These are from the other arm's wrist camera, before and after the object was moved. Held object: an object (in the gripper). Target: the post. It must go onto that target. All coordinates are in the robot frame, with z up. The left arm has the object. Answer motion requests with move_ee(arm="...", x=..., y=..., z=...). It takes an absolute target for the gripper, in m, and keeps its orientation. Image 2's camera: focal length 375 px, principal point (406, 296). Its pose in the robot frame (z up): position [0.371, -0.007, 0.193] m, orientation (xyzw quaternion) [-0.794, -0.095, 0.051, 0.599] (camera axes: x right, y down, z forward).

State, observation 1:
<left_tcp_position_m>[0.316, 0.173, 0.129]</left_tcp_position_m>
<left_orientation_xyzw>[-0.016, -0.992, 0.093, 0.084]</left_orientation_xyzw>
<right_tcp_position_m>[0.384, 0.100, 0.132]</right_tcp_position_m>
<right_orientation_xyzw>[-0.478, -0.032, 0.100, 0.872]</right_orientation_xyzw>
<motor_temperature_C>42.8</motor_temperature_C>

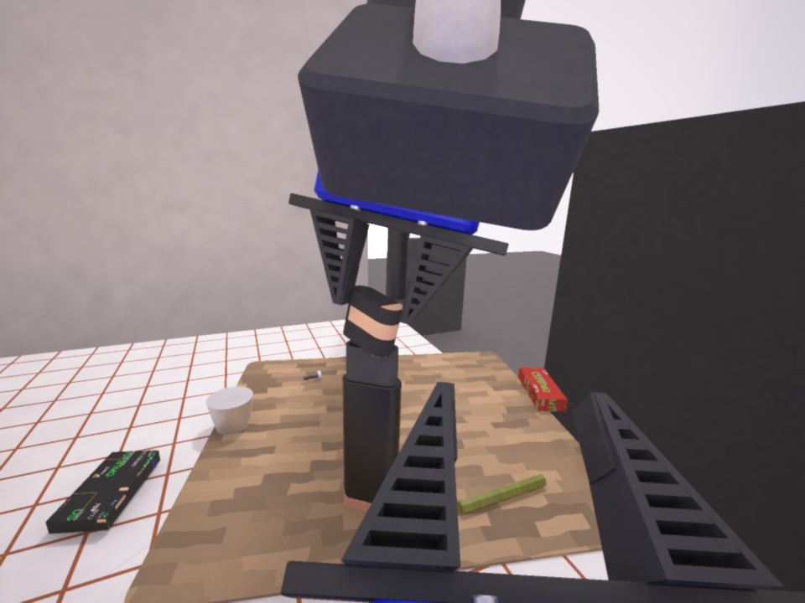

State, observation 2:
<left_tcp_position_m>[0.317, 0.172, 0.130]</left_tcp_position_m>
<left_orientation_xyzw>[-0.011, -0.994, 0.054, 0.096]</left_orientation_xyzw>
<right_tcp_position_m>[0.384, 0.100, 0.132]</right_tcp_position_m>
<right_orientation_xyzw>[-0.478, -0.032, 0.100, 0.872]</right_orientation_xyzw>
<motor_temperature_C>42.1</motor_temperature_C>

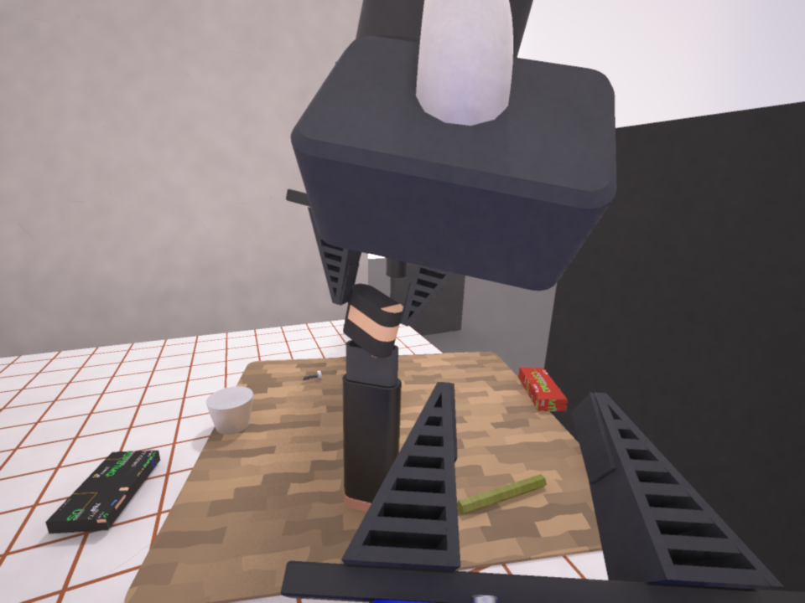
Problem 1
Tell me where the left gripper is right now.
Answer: [0.317, 0.172, 0.130]
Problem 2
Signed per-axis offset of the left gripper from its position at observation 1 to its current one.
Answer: [0.001, -0.001, 0.001]
